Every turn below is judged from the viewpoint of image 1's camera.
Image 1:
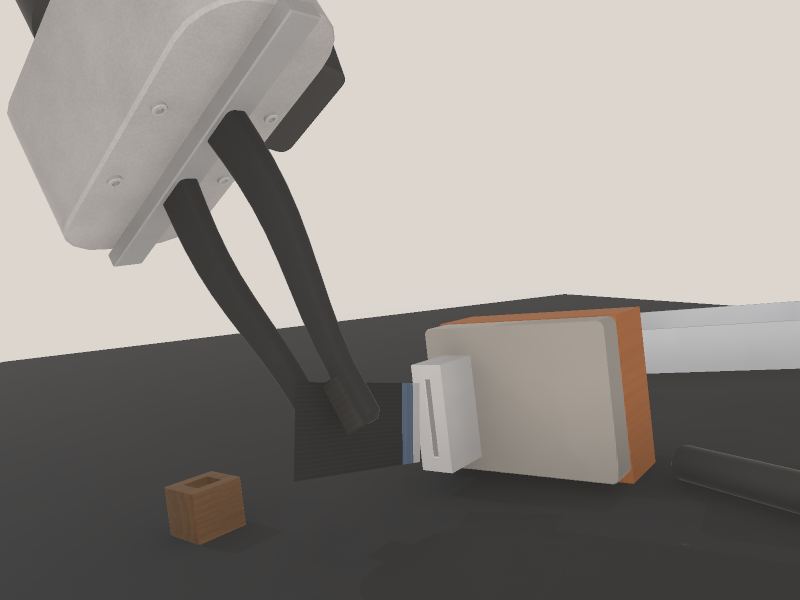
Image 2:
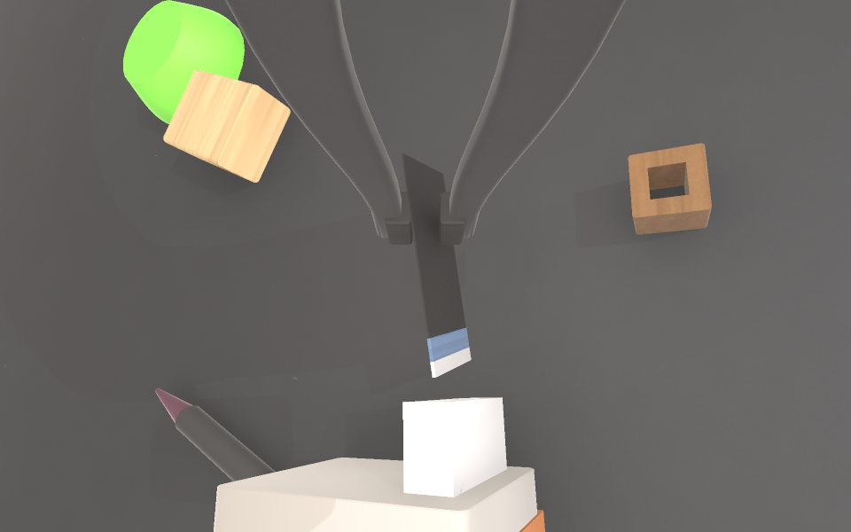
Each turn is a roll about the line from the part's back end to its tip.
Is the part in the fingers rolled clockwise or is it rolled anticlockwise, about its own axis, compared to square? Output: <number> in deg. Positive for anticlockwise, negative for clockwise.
-25
